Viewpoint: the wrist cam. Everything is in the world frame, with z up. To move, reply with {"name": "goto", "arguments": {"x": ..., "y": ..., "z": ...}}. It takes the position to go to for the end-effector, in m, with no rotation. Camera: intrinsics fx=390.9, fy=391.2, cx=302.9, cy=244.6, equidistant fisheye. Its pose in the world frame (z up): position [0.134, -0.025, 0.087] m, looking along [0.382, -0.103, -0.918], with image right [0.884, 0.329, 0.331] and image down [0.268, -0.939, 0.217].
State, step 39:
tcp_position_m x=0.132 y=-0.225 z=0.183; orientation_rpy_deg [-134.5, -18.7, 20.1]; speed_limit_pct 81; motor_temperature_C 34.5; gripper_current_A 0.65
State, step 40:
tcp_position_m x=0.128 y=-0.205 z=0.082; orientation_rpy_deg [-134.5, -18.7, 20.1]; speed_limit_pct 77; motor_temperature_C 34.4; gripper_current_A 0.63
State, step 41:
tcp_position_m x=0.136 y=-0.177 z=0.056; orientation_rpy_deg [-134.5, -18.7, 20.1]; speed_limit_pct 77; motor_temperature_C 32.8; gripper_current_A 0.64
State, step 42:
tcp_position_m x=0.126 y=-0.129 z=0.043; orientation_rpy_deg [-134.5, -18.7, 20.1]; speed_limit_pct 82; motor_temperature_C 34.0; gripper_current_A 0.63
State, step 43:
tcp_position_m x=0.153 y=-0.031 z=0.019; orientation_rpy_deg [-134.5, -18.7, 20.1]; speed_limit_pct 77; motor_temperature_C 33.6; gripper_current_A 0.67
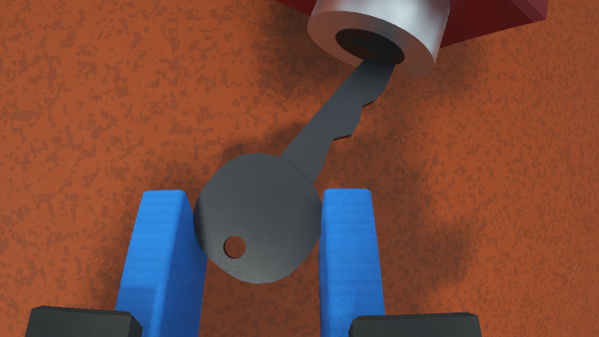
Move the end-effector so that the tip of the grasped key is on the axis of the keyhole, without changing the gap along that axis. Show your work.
Now at x=0.153 y=-0.031 z=0.019
Move by x=-0.005 y=0.000 z=0.001
x: 0.153 - 0.005 = 0.148
y: -0.031 + 0.000 = -0.031
z: 0.019 + 0.001 = 0.020
Final answer: {"name": "goto", "arguments": {"x": 0.148, "y": -0.031, "z": 0.020}}
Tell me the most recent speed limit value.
77%
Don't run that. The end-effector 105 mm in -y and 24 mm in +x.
{"name": "goto", "arguments": {"x": 0.177, "y": -0.136, "z": 0.019}}
